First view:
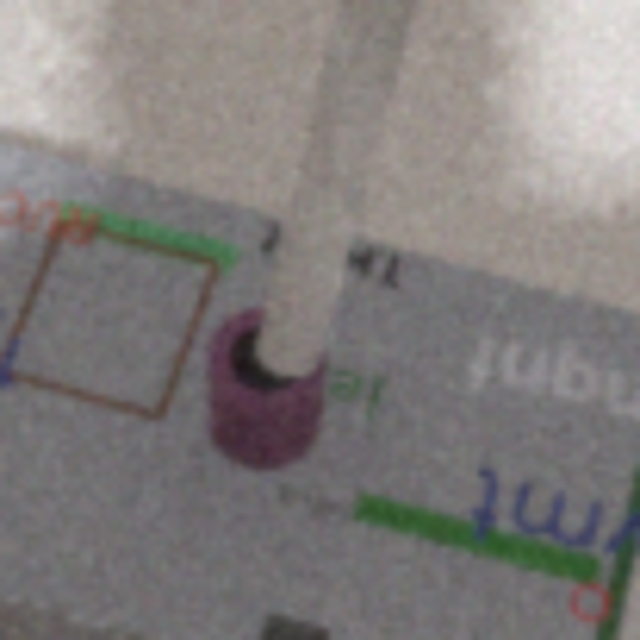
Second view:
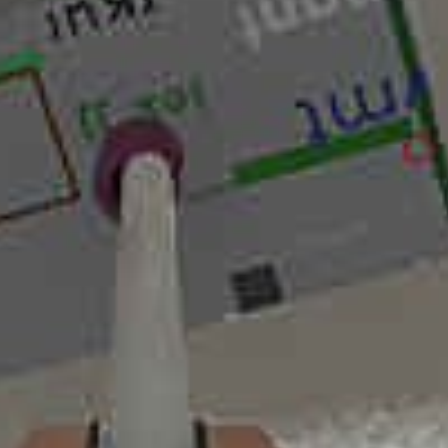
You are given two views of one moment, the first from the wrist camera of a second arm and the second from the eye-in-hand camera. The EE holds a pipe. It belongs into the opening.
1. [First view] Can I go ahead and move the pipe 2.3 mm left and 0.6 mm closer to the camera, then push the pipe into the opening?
Not yet. Tilt the pipe's back end 7° left and 6° closer to the camera, pivoting on its tip. Then make that move, and guide it straight in.

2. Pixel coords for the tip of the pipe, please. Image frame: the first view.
(288, 350)

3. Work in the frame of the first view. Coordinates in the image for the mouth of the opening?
(266, 357)

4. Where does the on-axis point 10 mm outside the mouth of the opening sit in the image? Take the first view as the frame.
(268, 306)

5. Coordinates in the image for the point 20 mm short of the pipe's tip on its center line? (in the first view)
(319, 228)

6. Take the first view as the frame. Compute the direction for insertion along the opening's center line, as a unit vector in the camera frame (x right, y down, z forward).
[-0.02, 0.49, 0.87]

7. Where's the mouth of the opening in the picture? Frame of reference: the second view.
(136, 186)

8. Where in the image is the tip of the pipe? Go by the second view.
(147, 176)

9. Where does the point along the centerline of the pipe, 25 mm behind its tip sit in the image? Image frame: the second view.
(147, 209)

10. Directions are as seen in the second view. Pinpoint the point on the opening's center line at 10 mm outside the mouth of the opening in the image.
(132, 209)

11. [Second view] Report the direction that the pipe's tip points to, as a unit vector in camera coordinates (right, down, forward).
[0.00, -0.16, 0.99]

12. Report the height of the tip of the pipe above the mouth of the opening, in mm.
0.7

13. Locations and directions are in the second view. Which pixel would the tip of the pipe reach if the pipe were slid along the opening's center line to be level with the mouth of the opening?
(147, 174)

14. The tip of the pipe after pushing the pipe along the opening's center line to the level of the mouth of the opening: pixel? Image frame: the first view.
(288, 353)
